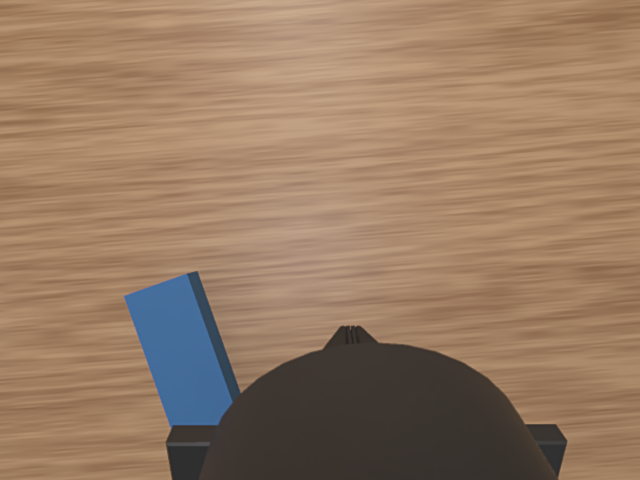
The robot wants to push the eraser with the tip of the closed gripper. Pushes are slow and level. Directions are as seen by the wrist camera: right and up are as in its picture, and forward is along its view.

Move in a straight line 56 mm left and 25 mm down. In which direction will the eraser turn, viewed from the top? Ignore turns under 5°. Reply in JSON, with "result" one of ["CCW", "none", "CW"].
{"result": "CW"}

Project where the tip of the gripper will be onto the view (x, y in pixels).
[183, 410]

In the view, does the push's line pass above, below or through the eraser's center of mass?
Below it

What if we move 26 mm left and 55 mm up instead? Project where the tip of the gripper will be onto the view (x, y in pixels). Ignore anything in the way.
[274, 172]

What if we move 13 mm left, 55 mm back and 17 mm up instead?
[306, 316]
